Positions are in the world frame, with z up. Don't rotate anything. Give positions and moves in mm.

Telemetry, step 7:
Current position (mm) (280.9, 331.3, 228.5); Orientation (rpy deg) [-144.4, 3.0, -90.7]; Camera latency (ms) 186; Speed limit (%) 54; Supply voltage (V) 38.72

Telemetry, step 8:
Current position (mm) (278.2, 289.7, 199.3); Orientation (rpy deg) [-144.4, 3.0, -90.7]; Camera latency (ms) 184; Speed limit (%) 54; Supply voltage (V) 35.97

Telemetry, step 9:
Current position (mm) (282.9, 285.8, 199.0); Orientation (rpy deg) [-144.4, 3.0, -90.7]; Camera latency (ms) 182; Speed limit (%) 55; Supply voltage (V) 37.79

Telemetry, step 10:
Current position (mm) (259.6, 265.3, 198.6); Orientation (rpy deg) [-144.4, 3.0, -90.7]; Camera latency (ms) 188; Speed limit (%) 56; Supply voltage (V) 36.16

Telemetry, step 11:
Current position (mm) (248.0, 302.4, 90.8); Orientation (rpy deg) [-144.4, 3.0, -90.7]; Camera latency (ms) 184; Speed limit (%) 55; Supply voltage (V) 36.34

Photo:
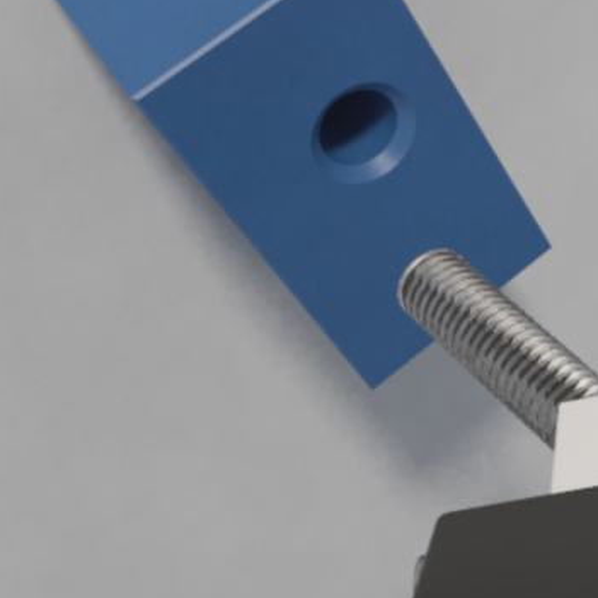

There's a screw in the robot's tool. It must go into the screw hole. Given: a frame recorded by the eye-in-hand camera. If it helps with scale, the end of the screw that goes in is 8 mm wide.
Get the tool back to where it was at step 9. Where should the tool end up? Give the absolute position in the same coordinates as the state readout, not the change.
(282.9, 285.8, 199.0)
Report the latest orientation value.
[-144.4, 3.0, -90.7]
